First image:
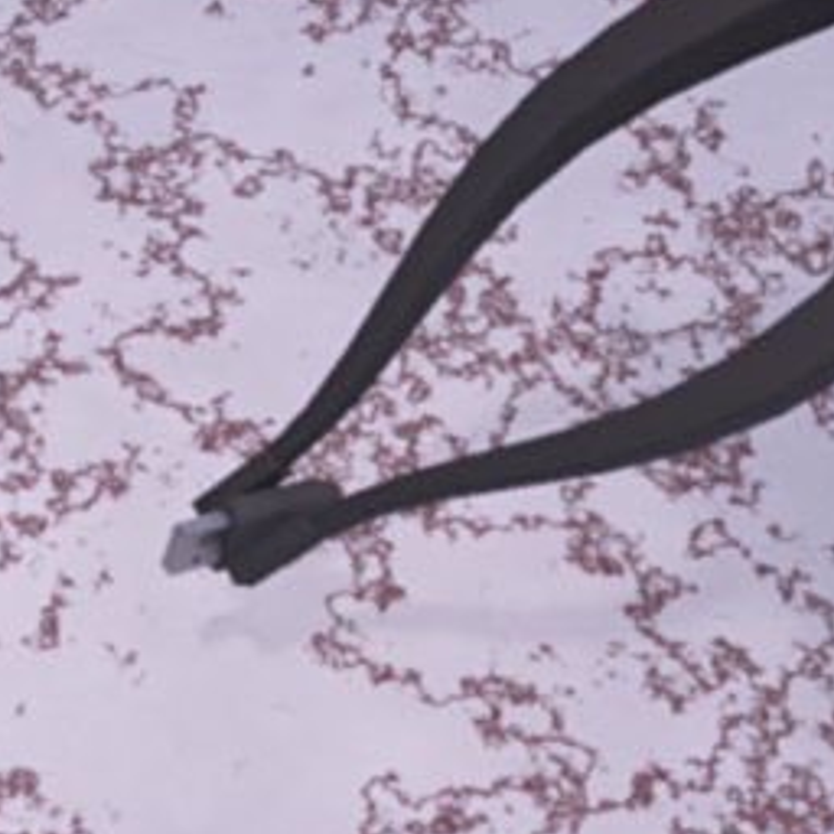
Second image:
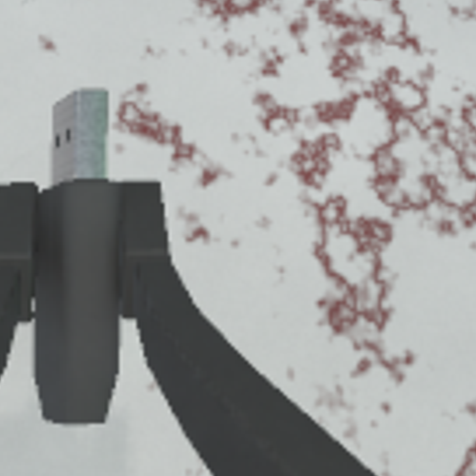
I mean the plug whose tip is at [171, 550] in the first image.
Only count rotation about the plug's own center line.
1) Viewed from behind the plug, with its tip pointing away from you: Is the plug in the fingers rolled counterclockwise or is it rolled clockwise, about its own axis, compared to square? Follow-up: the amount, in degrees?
clockwise, 16.5 degrees
